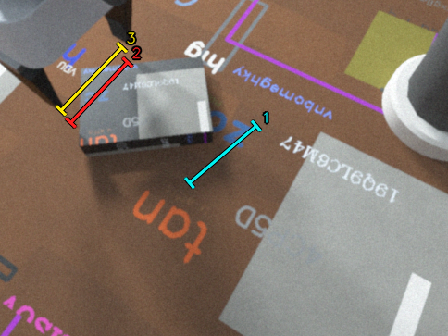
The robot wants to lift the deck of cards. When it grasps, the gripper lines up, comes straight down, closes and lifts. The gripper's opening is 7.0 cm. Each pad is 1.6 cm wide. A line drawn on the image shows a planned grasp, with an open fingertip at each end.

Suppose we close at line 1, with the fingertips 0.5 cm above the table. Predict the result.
The fingers miss it, and close on air.
